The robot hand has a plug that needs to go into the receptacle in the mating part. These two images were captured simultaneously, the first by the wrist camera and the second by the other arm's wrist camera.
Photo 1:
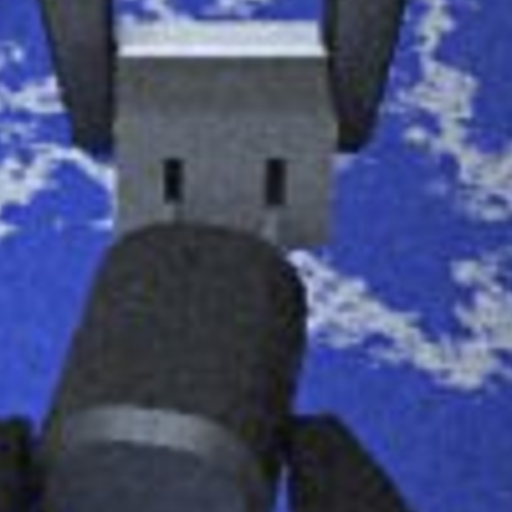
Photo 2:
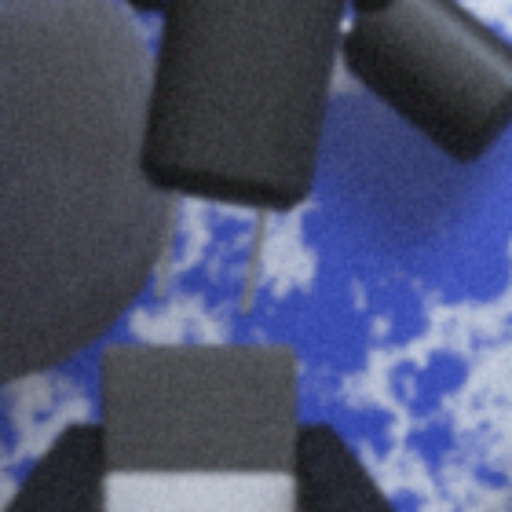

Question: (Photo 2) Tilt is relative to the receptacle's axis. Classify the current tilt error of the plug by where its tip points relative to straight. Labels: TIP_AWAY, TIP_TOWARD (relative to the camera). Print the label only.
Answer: TIP_TOWARD
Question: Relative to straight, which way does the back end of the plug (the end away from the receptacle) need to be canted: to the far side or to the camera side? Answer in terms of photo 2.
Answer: Camera side
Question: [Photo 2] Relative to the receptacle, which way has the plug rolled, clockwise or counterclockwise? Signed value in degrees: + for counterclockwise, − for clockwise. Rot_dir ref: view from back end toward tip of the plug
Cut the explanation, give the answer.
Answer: 0
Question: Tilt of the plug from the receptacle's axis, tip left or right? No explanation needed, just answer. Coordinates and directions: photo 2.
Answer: Left
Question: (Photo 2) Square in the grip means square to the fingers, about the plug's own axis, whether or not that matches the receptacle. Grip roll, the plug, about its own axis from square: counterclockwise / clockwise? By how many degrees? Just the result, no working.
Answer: 0°
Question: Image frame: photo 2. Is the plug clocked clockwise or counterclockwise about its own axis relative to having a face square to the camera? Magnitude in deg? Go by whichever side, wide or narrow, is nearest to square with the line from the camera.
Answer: 0°
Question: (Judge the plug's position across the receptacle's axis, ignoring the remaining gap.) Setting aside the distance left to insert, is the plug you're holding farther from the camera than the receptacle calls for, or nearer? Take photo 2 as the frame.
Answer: Farther
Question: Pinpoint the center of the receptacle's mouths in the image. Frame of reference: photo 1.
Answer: (224, 184)
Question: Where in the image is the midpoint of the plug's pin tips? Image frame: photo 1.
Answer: (223, 227)
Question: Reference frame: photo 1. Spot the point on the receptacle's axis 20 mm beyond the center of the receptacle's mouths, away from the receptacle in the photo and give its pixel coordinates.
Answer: (230, 269)
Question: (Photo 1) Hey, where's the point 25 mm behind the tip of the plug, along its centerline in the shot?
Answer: (190, 348)
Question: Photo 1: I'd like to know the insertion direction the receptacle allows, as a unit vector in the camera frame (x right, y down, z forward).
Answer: [-0.01, -0.59, 0.81]
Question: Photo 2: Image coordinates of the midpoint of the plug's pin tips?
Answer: (201, 307)
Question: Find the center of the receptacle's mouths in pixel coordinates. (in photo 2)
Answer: (199, 348)
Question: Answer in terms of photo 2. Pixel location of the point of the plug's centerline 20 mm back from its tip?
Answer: (226, 169)
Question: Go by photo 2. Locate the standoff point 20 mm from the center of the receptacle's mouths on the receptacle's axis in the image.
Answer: (199, 207)
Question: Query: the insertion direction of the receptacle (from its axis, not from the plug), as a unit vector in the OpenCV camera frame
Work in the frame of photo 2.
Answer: [0.00, 0.98, 0.18]
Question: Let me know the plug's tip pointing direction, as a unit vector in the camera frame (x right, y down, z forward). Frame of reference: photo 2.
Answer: [-0.18, 0.98, 0.13]
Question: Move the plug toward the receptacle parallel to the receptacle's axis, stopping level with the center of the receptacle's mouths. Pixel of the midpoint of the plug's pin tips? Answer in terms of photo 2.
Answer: (201, 347)
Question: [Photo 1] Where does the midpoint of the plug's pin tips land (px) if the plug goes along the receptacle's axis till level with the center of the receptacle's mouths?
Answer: (221, 204)
